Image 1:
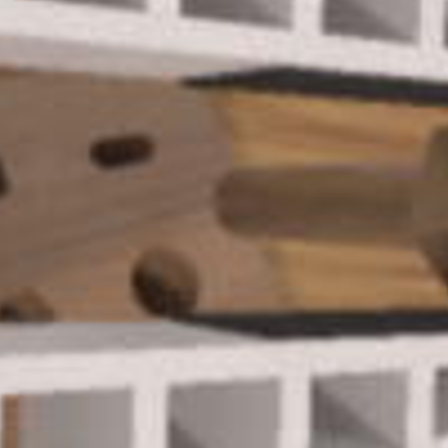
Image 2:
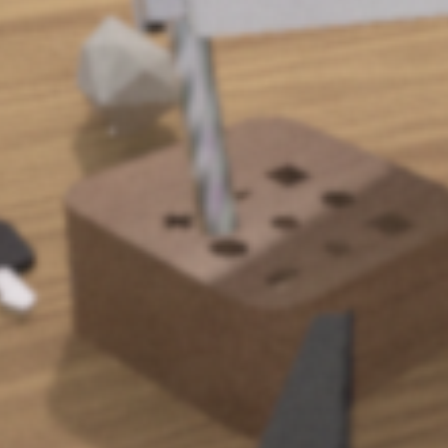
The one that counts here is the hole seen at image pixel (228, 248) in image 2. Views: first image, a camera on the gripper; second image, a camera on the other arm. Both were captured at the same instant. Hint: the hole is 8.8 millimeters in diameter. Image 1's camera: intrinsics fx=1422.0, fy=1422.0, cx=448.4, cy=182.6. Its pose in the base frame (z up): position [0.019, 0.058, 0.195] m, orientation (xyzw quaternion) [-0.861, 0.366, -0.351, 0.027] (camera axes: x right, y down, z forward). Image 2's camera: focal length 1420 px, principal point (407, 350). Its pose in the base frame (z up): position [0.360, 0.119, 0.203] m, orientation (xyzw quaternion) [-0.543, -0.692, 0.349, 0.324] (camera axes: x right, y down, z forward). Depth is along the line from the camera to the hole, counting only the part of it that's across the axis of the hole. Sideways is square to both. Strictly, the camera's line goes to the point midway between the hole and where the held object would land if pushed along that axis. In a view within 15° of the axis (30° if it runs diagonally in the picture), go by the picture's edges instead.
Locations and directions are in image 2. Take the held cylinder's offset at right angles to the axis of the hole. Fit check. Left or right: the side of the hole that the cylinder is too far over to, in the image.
Left

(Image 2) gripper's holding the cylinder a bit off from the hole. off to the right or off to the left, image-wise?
to the left

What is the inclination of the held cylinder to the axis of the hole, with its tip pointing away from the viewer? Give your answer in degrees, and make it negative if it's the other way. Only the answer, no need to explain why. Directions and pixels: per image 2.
-16

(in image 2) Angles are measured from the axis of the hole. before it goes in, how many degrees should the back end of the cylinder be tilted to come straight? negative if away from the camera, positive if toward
+16°

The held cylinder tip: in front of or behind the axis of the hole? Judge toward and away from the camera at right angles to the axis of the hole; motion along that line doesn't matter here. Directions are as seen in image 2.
In front

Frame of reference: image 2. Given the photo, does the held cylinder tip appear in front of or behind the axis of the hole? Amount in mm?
9.5 mm in front

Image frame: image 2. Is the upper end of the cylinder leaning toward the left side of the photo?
Yes

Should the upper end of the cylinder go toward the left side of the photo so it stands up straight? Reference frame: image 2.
No
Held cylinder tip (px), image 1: (246, 201)
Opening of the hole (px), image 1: (166, 283)
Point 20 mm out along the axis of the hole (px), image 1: (248, 236)
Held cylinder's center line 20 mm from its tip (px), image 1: (340, 204)
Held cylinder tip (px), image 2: (219, 230)
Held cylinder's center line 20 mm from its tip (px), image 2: (204, 136)
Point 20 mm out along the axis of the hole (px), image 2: (228, 165)
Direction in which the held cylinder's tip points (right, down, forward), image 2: [0.11, 0.94, 0.32]
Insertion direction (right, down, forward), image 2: [-0.07, 0.83, 0.55]
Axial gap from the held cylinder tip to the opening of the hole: 9.5 mm
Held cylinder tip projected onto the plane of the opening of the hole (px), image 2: (219, 269)
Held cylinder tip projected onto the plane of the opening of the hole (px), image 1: (208, 225)
